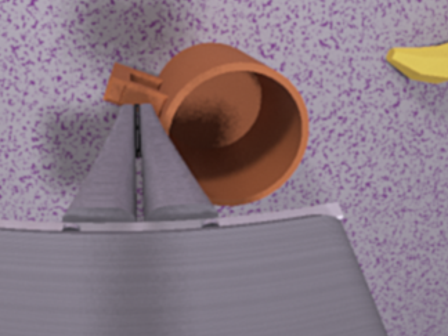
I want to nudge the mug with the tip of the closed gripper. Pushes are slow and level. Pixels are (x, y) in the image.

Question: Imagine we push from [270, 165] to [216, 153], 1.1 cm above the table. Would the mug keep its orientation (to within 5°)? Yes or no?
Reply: No

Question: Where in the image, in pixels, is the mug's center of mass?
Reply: [209, 109]

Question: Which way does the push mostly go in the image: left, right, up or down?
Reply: left
